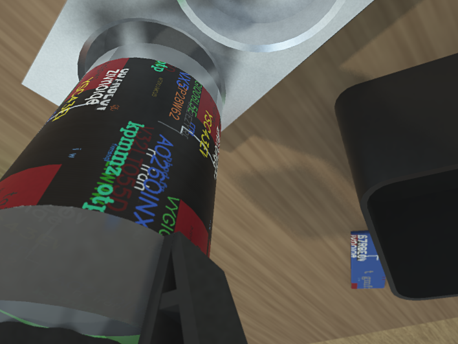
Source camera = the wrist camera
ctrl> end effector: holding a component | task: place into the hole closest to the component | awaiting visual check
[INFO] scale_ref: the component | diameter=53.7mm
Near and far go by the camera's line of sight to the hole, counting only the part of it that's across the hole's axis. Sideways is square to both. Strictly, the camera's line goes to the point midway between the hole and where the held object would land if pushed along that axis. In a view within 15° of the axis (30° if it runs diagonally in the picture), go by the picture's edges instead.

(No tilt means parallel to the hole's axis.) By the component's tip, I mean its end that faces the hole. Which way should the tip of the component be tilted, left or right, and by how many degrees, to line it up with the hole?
Right, 2 degrees

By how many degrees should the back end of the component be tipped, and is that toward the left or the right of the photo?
2°, toward the left.

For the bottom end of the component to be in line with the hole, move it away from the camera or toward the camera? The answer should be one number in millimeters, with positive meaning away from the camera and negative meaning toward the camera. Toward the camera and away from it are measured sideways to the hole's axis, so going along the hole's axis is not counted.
-0.6

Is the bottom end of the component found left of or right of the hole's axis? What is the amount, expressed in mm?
Right, 3.6 mm

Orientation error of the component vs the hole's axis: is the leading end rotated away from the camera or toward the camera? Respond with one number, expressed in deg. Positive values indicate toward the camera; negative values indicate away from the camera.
-3

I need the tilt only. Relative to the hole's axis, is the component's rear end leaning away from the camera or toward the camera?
Toward
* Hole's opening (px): (152, 89)
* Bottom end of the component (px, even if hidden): (155, 104)
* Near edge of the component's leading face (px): (179, 54)
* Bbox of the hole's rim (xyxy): [82, 23, 220, 140]
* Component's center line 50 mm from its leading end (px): (115, 206)
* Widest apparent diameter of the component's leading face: 129 px
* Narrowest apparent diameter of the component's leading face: 101 px
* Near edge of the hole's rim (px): (178, 33)
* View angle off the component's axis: 37 degrees
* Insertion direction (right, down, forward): [0.07, -0.60, 0.80]
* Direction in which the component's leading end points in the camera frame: [0.01, -0.57, 0.82]
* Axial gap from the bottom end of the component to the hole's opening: 6.9 mm
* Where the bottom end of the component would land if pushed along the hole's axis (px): (160, 94)
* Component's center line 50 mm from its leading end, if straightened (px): (106, 210)
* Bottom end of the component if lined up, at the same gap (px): (147, 98)
